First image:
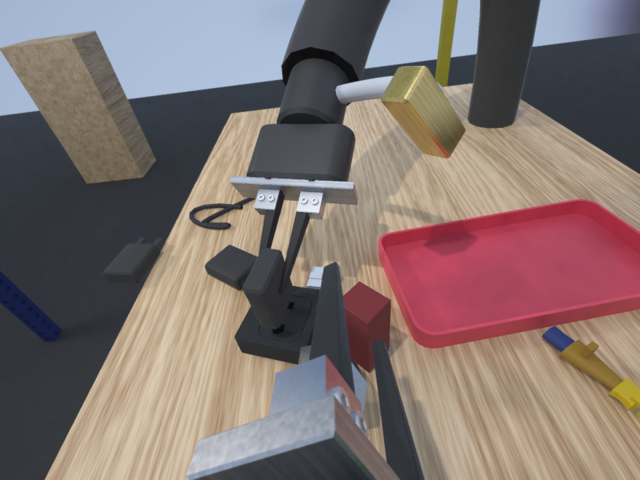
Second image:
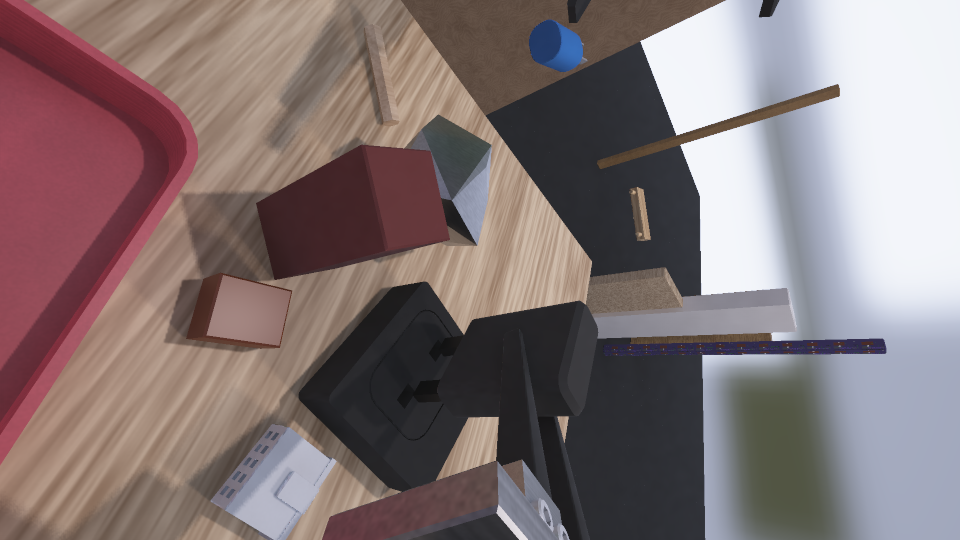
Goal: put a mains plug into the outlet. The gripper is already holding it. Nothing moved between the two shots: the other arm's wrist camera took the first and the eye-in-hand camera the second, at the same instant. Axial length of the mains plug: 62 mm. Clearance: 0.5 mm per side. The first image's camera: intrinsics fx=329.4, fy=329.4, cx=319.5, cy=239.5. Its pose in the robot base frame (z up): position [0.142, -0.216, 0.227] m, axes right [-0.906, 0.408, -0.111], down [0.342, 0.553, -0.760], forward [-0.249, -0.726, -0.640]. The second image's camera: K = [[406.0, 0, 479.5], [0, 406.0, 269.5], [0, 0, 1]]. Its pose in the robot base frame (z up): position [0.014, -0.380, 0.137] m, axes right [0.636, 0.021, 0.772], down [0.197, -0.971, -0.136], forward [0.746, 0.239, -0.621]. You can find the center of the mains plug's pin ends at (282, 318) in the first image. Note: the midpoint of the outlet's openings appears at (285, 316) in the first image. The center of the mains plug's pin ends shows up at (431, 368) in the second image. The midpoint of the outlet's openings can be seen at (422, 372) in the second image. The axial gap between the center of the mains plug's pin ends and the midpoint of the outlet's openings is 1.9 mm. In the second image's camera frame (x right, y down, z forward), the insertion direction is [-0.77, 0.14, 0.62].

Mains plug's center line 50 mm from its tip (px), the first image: (266, 279)
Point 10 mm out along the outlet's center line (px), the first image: (283, 308)
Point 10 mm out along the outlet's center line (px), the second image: (441, 372)
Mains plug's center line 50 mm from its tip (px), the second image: (549, 356)
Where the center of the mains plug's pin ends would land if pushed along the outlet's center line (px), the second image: (428, 368)
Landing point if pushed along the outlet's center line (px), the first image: (283, 319)

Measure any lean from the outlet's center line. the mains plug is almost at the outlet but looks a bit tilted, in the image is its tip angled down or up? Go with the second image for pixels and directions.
its tip is angled down.

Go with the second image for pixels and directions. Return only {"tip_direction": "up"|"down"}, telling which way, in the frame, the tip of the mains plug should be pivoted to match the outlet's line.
{"tip_direction": "up"}

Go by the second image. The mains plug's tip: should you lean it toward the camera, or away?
away

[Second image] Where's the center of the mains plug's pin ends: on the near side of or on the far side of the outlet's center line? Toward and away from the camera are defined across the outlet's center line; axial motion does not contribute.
Far side

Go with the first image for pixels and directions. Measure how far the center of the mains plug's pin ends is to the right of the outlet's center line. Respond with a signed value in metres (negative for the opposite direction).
-0.0028

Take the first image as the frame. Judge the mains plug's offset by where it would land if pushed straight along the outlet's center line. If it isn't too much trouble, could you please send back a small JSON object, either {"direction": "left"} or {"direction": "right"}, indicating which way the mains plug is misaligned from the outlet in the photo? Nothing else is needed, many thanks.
{"direction": "left"}

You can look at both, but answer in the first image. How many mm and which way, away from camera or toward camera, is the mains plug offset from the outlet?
1.8 mm toward the camera.

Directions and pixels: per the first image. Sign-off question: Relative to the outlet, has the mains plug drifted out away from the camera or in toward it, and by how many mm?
In toward the camera, 1.8 mm
